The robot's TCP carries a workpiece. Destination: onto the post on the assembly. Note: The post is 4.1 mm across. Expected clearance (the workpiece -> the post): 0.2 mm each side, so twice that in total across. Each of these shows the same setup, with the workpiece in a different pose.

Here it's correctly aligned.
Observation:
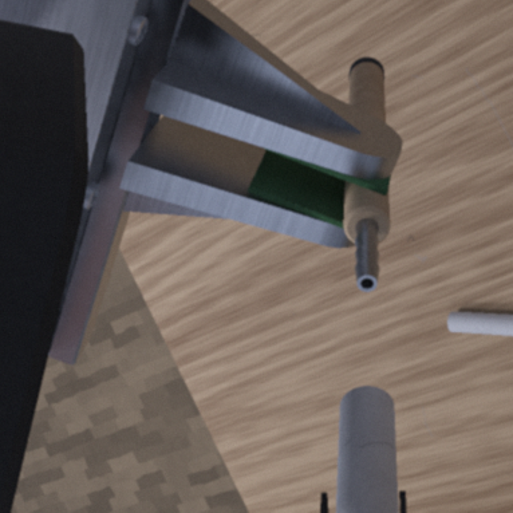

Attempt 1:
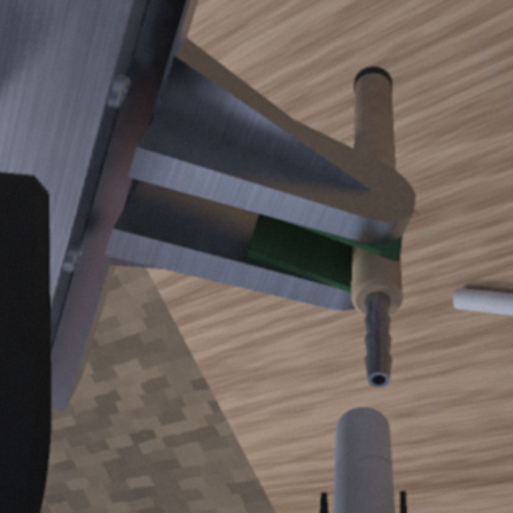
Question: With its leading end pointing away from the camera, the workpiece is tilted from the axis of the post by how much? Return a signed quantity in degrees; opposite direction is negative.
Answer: 14.2
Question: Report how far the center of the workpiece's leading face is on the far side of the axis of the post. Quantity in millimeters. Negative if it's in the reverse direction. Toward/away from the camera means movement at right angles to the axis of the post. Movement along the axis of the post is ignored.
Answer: -2
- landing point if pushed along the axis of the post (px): (362, 368)
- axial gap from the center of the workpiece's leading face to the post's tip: 10 mm

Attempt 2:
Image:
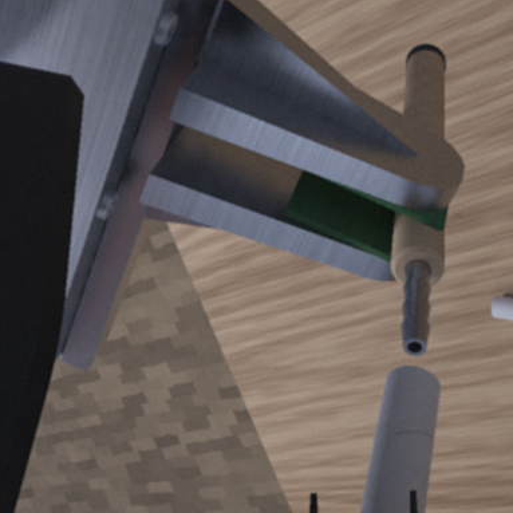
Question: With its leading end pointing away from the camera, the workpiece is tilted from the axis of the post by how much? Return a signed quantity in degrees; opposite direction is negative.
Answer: -3.9
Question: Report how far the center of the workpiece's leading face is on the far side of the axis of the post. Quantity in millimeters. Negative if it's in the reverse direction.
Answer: 0
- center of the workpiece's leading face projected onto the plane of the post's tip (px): (414, 346)
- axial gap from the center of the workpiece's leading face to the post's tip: 7 mm

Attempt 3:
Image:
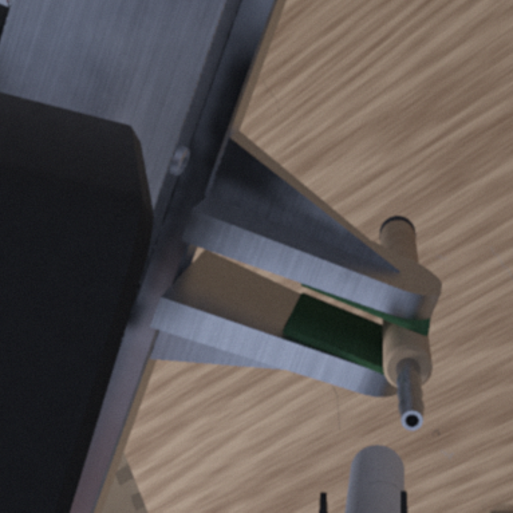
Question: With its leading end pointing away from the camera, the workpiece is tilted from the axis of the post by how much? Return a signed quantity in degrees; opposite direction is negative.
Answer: 6.4
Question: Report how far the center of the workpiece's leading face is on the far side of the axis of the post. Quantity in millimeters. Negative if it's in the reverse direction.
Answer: -1
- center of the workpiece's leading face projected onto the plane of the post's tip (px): (377, 415)
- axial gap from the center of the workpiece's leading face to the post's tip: 14 mm
